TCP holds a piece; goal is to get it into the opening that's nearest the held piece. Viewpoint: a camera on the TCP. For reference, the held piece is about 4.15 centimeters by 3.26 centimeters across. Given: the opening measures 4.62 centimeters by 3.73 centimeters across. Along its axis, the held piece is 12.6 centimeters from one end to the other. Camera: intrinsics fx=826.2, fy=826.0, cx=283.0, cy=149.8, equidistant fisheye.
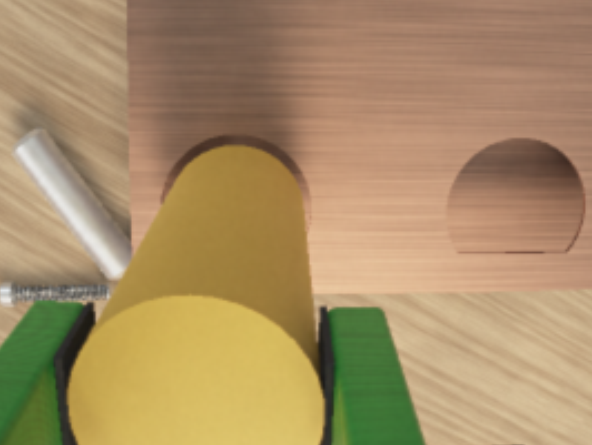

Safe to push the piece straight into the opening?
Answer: Yes. It's lined up and straight, so push it straight in.
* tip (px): (236, 212)
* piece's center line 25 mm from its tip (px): (231, 235)
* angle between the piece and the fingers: 0°
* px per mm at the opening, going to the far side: 3.2
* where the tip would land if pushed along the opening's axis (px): (236, 212)
